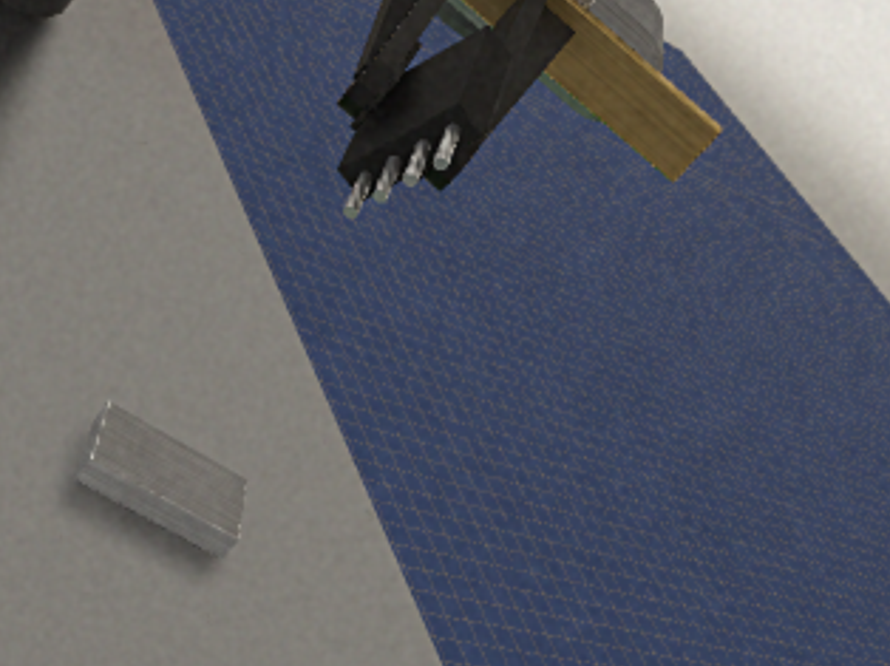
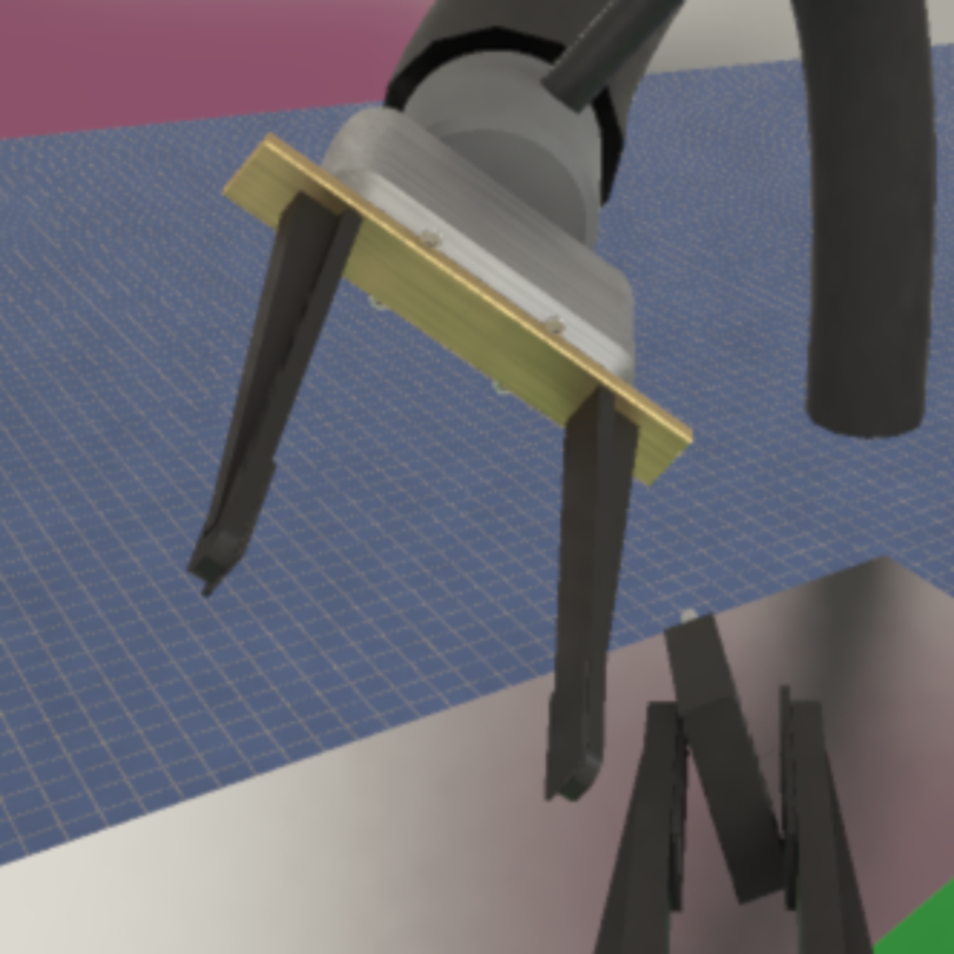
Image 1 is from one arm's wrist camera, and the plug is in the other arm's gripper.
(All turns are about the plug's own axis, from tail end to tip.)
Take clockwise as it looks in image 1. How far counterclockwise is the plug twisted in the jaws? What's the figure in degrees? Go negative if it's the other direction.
-17

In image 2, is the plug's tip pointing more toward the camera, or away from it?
away
